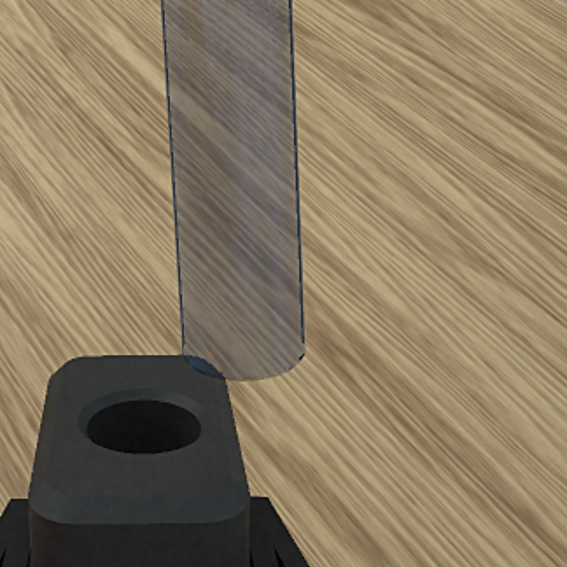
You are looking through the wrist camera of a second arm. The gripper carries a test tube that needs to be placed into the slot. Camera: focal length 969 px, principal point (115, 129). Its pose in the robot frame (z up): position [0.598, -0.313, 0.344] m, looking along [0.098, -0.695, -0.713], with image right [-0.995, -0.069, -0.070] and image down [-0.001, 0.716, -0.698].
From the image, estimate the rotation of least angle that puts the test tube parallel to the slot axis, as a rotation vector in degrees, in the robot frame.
[-1, -3, -2]

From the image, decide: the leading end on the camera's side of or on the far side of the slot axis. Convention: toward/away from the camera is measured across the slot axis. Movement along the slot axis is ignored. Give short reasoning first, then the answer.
Leading end at (243, 356), slot at (143, 419)
Gap along the axis ≈ 14.2 mm
Pushed straight in, it lands at (242, 454)
Its miss has a component of 33.6 px towards the camera
Scale that way ≈ 3.65 px/mm
Offset = 33.6 / 3.65 = 9.2 mm
=> camera's side

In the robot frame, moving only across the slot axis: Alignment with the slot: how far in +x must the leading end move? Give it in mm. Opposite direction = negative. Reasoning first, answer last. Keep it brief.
Move right ≈ -13.9 mm, along [-1.00, -0.02, -0.01]
Move away from the camera ≈ 9.2 mm, along [0.02, -0.83, -0.56]
x: -13.9 × -1.0 + 9.2 × 0.02 = 14.1 mm
=> 14.1

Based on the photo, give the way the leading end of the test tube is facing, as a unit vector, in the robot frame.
[-0.05, 0.57, -0.82]

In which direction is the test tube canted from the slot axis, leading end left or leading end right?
right

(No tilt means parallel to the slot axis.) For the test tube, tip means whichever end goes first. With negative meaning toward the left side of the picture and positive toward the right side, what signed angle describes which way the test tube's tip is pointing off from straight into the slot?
+3°

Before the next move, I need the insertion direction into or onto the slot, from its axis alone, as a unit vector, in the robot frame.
[0.00, 0.56, -0.83]

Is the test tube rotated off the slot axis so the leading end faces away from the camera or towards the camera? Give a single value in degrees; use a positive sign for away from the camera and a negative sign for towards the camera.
-1

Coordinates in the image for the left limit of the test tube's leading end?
(188, 358)

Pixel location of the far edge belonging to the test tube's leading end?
(240, 335)

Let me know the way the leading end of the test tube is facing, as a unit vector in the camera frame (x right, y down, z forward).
[0.07, 0.98, 0.18]

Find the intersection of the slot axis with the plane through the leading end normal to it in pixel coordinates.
(142, 327)

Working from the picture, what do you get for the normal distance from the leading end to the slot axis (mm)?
16.7
